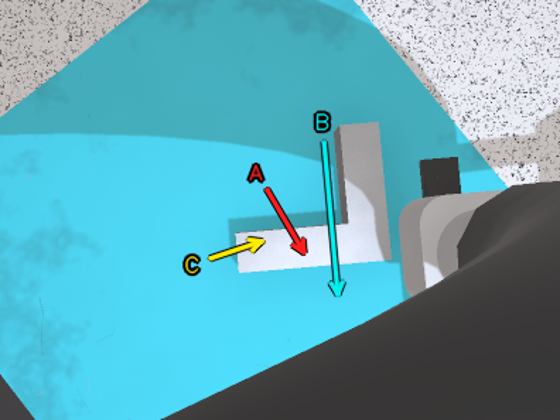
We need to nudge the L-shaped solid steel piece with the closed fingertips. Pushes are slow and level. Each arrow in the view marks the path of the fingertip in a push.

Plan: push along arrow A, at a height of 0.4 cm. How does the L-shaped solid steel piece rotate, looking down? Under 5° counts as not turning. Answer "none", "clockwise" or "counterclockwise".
counterclockwise
